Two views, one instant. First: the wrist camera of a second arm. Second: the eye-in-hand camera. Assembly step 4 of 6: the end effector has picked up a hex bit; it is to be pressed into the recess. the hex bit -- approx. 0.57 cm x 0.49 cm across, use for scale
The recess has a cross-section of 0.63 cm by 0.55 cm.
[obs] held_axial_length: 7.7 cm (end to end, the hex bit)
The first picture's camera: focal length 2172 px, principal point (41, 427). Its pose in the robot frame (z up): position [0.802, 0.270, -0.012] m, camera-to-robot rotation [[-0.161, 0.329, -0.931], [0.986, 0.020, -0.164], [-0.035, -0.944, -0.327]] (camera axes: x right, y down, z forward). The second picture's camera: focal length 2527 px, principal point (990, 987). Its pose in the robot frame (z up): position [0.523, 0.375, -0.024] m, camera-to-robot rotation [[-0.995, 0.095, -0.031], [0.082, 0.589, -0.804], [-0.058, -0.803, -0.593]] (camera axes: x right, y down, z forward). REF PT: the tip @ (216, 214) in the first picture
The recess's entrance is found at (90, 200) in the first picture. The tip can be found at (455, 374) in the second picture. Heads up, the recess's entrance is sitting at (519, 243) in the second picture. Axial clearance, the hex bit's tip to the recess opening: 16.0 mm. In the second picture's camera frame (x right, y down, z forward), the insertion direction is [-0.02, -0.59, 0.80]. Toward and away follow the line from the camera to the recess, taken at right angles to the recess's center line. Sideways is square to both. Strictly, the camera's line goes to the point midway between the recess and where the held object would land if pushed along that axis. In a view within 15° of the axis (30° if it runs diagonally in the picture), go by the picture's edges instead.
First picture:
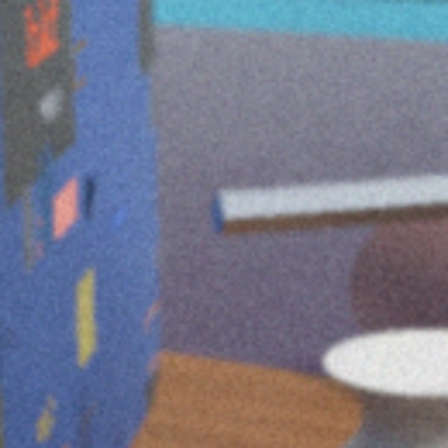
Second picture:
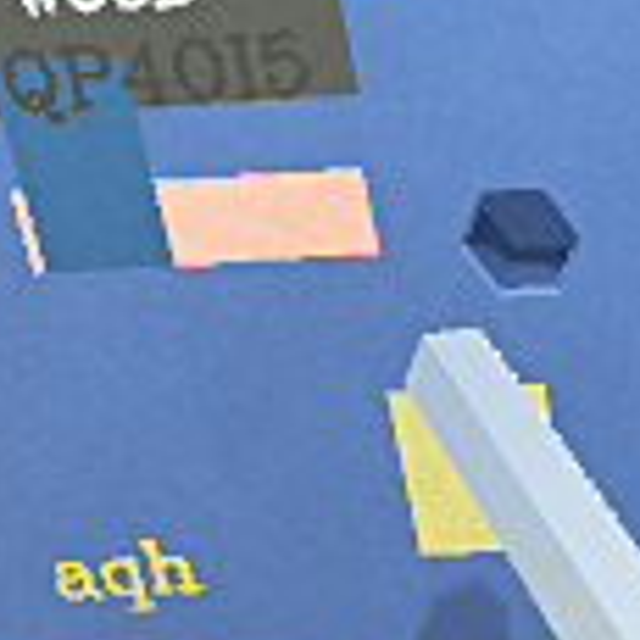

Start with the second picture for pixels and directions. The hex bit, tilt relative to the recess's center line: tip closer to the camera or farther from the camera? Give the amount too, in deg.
Farther, 11°
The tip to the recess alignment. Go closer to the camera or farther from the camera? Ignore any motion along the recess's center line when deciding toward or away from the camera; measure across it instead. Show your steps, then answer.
The second picture: tip at (455, 374), recess at (519, 243)
The first picture: tip at (216, 214), recess at (90, 200)
Let g be the gap along the axis, d the offset away from the second picture's camera, and s the offset to the right in the second picture
s ≈ -0.8 mm
In the second picture it looks 7.5 mm out along the axis: 0.37 g + 0.93 d + 0.01 s = 7.5
In the first picture it looks 15.4 mm out along the axis: 0.98 g - 0.05 d + 0.2 s = 15.4
Solving: g = 16.0 mm, d = 1.7 mm
So: Closer
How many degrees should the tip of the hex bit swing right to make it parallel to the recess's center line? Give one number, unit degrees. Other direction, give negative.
19
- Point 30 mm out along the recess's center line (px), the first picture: (333, 205)
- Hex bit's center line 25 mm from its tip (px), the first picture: (414, 199)
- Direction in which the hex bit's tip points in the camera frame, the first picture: [-0.99, 0.09, -0.13]
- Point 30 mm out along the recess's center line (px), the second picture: (437, 467)
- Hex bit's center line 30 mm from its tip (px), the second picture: (611, 609)
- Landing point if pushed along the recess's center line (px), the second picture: (497, 263)
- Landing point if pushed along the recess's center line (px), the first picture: (88, 212)
